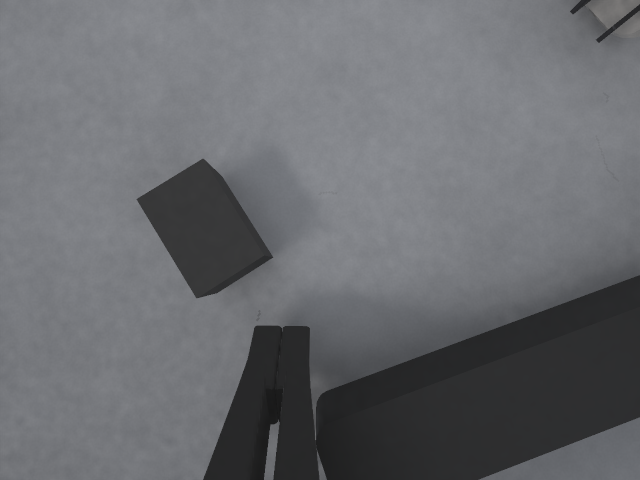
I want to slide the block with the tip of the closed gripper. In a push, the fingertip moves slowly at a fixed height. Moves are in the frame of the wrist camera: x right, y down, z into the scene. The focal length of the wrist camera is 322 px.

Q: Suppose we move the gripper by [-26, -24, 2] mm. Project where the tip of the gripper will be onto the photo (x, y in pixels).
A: [200, 267]

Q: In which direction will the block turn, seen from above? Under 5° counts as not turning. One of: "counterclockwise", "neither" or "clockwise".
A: clockwise
